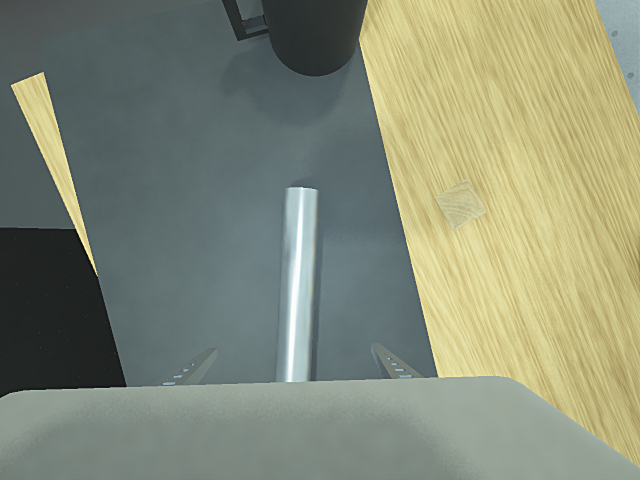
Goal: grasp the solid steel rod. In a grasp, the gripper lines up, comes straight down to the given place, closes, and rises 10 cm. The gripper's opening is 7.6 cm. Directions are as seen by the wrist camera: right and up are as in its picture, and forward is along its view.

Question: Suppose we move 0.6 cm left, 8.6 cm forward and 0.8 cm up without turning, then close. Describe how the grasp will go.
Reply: The fingers miss it, and close on air.
